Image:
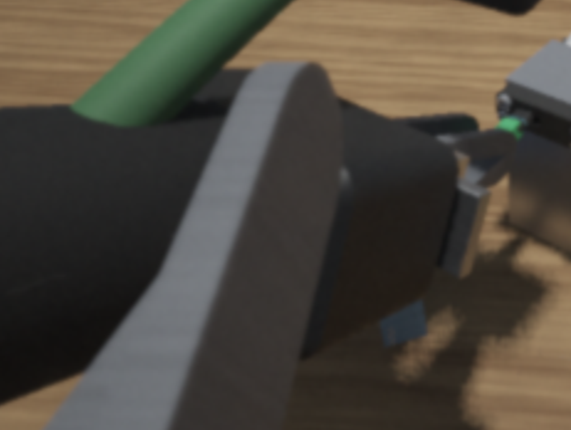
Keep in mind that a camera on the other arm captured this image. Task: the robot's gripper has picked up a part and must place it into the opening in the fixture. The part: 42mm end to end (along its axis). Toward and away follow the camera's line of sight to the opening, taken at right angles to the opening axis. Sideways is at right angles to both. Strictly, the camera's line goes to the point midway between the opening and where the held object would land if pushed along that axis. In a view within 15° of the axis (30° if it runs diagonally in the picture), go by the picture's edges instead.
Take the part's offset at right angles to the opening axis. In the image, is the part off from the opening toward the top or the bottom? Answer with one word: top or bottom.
top

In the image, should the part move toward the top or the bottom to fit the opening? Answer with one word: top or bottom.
bottom

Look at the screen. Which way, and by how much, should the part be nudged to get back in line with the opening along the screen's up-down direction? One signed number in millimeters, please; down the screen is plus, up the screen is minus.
+2.7 mm
